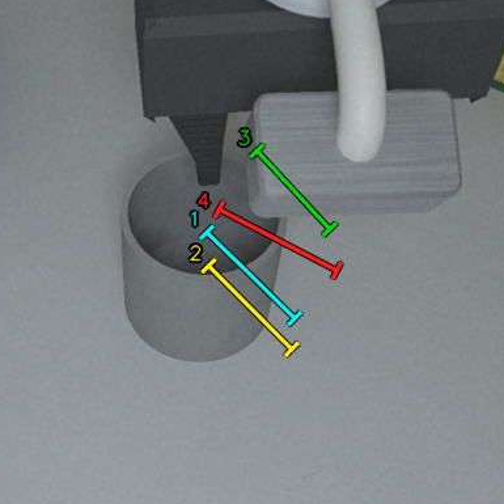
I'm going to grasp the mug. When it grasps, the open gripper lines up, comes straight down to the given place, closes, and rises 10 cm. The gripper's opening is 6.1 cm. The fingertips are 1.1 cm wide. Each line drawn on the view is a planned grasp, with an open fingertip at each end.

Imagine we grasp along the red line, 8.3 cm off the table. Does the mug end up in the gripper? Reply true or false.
false
